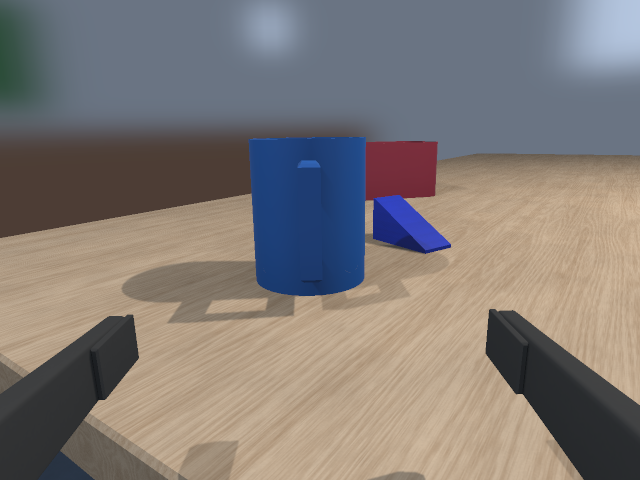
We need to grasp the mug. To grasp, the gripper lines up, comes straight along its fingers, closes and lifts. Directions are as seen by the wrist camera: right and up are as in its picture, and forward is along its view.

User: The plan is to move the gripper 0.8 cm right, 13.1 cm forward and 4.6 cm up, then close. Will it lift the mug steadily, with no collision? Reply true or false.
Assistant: true

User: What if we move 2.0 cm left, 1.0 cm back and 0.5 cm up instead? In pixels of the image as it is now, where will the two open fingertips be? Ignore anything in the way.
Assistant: (48, 324) and (428, 319)

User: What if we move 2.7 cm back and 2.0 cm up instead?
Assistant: (87, 278) and (531, 271)

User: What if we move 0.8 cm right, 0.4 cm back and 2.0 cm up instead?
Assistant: (157, 267) and (517, 262)
